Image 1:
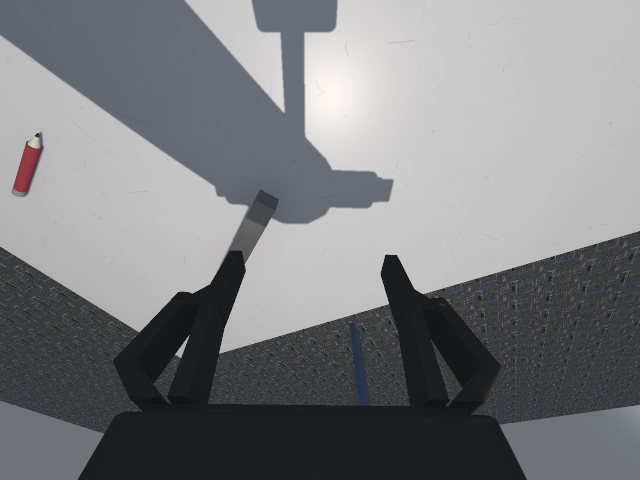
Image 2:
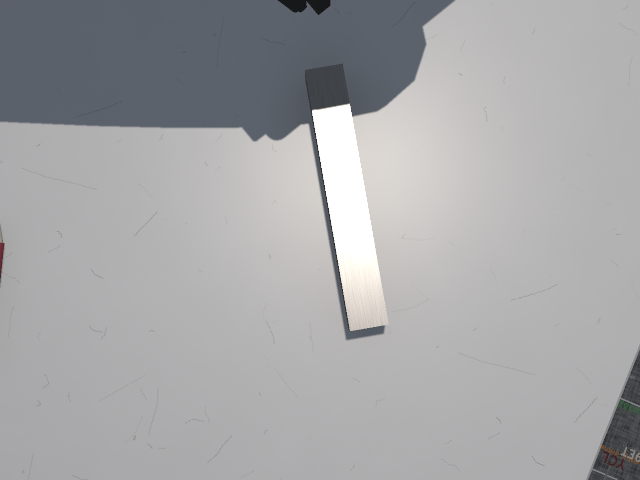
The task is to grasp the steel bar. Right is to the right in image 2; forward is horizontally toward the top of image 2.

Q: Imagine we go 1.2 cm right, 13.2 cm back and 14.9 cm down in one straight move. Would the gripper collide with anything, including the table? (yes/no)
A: yes
